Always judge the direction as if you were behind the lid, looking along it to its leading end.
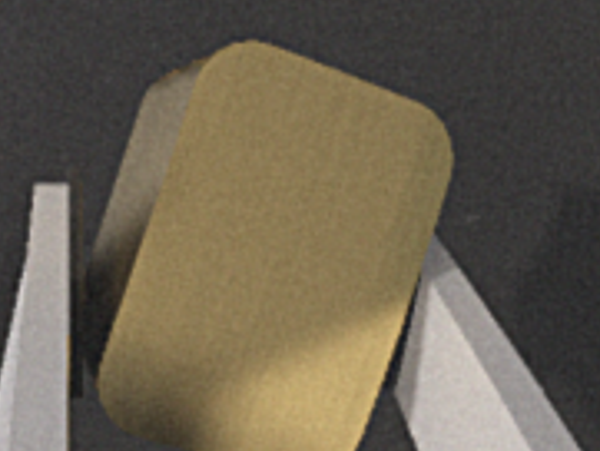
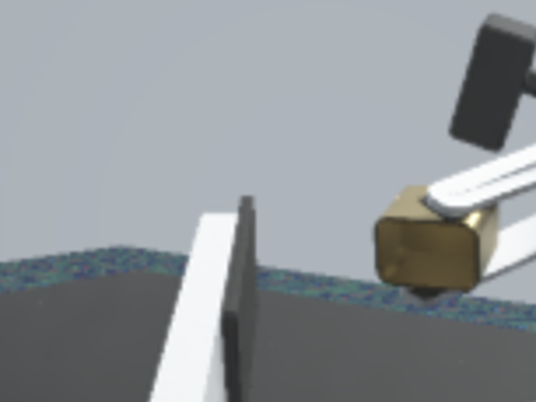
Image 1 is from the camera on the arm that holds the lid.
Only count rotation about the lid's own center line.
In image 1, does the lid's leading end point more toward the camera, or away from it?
away
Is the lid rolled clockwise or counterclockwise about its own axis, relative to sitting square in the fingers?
clockwise
